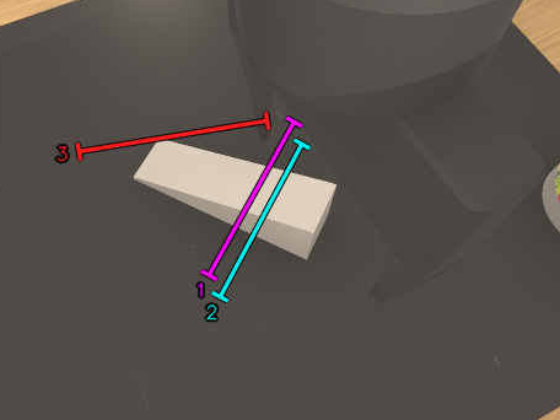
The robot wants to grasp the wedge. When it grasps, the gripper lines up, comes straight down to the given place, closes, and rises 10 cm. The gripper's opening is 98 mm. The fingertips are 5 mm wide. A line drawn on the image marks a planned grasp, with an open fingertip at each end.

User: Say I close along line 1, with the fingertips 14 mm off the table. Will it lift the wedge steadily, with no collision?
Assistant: Yes.
